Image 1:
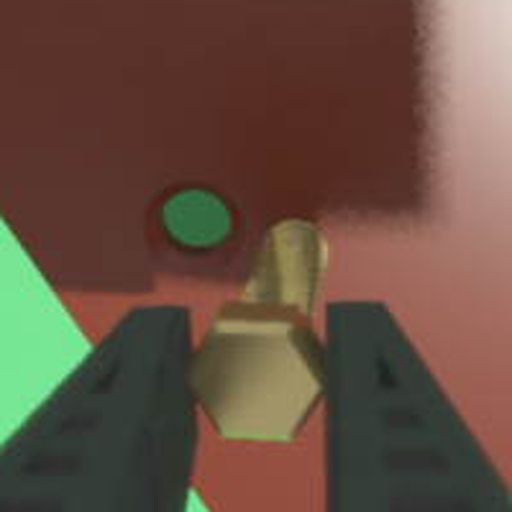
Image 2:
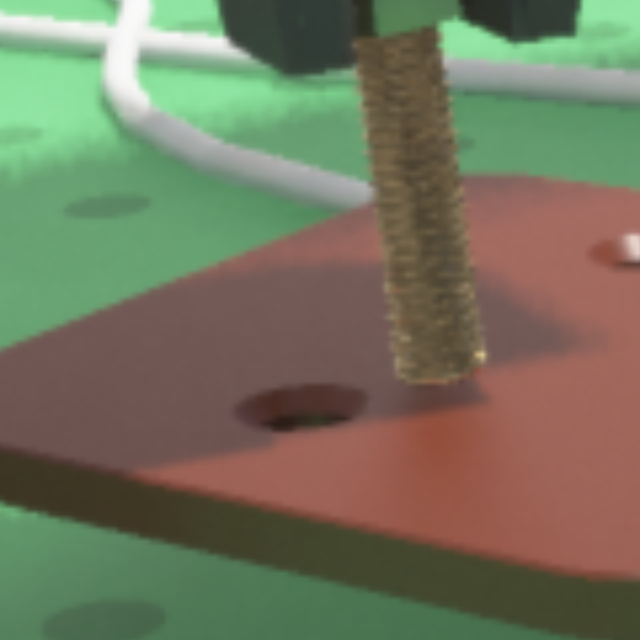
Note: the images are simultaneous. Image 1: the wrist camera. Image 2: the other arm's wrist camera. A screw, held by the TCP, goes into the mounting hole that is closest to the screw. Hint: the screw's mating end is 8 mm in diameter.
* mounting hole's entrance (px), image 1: (193, 229)
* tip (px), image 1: (295, 250)
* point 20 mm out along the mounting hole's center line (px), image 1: (172, 295)
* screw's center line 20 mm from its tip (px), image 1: (274, 318)
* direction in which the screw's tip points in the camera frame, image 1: [0.19, -0.45, 0.87]
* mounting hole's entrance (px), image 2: (302, 407)
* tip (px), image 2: (441, 371)
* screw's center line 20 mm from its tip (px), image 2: (409, 138)
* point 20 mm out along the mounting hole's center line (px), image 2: (280, 172)
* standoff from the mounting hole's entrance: 1.5 mm
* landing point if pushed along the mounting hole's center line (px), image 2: (442, 387)
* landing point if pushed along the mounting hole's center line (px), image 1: (296, 245)

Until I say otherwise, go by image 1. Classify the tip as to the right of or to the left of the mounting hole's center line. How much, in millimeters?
12.4 mm right

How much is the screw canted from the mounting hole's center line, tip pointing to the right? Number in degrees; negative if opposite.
4
